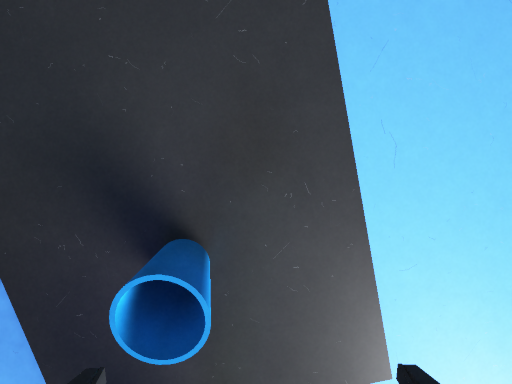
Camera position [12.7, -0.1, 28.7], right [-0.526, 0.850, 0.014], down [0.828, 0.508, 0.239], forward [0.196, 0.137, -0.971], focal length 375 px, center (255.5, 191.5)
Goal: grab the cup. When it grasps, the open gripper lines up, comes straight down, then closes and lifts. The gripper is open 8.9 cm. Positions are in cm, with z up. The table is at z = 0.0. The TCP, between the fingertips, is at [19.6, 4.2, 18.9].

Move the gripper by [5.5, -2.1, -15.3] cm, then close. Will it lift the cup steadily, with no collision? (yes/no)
yes
